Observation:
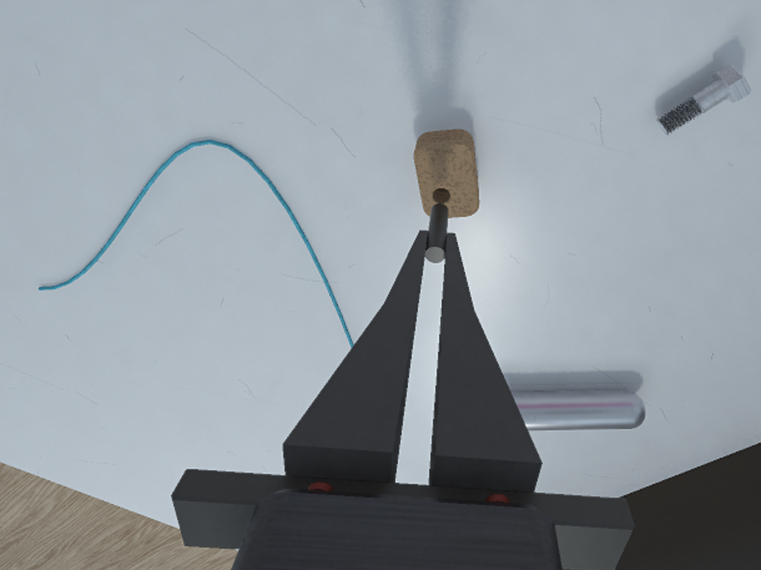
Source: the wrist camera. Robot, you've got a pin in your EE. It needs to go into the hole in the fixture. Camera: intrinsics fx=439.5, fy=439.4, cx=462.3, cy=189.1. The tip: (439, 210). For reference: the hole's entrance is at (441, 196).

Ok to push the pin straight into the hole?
Yes. It's lined up and straight, so slide it straight in.
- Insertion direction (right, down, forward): [0.01, -0.51, 0.86]
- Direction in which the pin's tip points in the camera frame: [0.01, -0.51, 0.86]
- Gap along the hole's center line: 1.4 cm
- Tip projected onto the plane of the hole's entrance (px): (441, 196)
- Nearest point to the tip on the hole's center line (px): (439, 211)
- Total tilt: 0 degrees
